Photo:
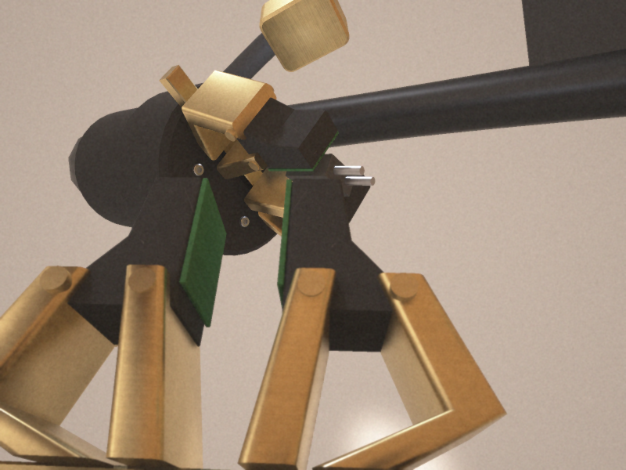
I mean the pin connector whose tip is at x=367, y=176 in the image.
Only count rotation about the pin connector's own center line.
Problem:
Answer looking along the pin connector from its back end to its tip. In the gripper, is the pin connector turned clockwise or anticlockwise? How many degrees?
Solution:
Clockwise, 17°
